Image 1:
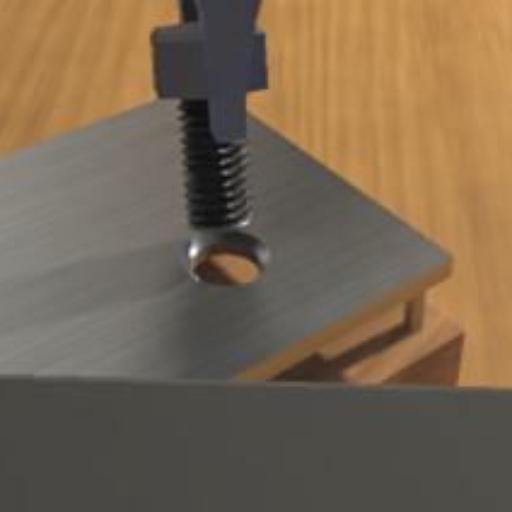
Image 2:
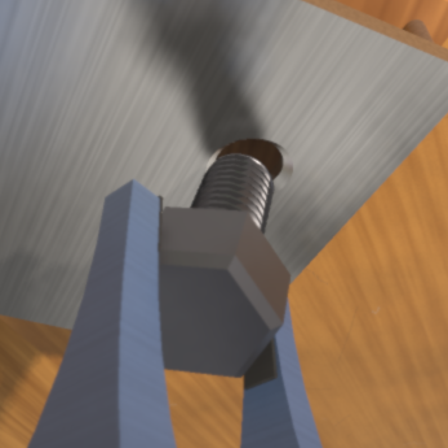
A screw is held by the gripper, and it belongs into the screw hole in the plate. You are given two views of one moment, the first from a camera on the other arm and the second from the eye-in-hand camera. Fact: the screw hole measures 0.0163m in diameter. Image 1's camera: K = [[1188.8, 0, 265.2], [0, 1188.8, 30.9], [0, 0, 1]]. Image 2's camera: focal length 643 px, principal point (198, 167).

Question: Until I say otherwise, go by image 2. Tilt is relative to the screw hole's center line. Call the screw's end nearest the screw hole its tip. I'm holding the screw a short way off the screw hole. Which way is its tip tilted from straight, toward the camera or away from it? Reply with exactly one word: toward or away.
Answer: away
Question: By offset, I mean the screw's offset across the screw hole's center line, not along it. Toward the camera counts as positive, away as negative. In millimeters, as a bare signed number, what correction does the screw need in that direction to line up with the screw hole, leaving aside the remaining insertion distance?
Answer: -2.9
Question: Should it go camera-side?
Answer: No.
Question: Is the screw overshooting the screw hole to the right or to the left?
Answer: left
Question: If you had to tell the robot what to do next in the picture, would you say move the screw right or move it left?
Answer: I'd say move it right.
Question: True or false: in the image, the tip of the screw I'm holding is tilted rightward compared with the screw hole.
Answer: True
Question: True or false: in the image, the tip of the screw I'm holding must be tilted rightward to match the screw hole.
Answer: False
